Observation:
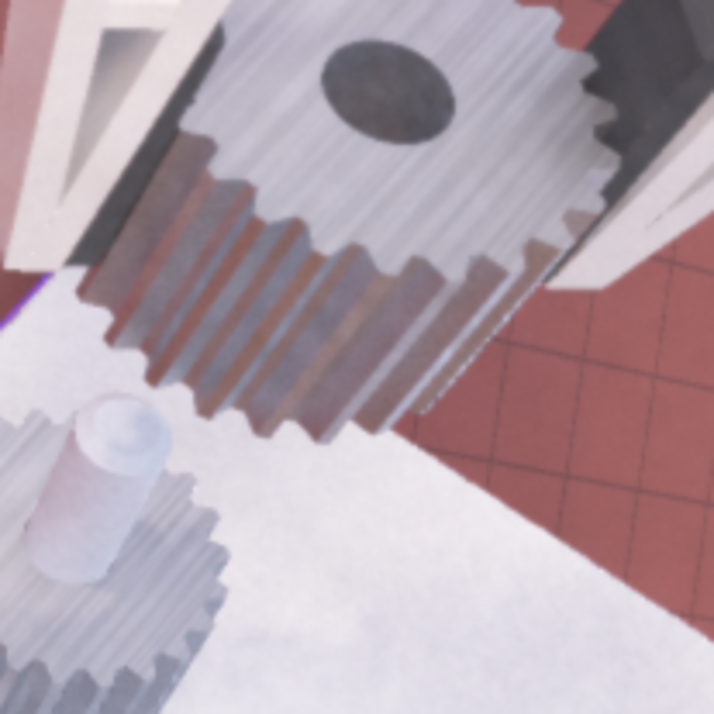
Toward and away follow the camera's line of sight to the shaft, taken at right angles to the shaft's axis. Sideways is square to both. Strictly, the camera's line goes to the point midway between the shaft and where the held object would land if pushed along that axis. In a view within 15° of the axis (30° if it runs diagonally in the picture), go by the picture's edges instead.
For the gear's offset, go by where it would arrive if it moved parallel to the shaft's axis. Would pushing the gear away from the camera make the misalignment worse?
No
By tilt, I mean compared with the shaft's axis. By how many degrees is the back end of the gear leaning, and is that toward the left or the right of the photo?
4.0°, toward the right.
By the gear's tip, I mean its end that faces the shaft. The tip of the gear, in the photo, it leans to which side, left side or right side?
left
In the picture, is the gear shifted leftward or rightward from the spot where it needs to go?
It's shifted rightward.
